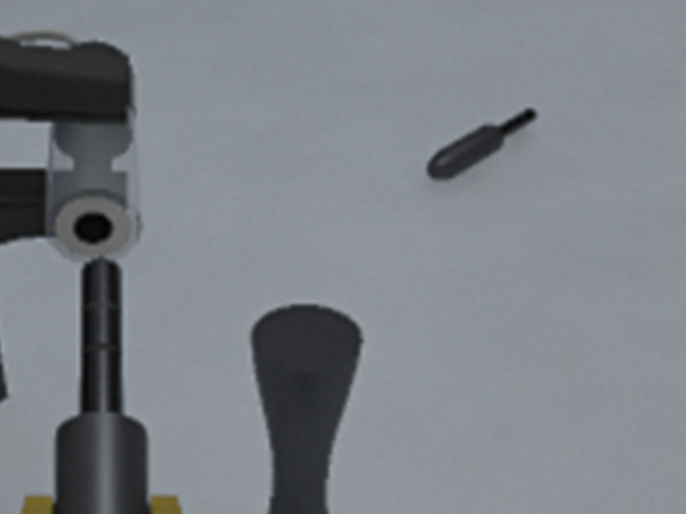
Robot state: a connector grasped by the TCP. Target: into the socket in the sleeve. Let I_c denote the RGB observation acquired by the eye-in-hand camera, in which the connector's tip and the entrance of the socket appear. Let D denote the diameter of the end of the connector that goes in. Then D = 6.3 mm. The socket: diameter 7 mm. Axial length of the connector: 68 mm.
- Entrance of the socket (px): (93, 228)
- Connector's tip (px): (101, 266)
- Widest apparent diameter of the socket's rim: 41 px
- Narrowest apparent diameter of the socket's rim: 33 px
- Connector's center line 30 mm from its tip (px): (101, 435)
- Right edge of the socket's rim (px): (113, 227)
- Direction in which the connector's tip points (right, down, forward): [0.00, -0.84, 0.54]
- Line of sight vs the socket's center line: 37.5 degrees
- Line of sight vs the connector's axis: 51.9 degrees
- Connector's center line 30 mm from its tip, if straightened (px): (102, 407)
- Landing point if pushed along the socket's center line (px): (101, 199)
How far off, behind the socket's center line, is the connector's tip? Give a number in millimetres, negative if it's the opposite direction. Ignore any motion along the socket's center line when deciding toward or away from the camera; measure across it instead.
-6.0
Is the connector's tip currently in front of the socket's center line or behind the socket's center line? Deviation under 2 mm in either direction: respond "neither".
In front
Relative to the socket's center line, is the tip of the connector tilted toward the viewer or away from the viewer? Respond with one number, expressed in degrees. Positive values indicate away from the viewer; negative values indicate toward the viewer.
-12.5
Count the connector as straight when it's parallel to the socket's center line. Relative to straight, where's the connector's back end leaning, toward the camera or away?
It's leaning away from the camera.
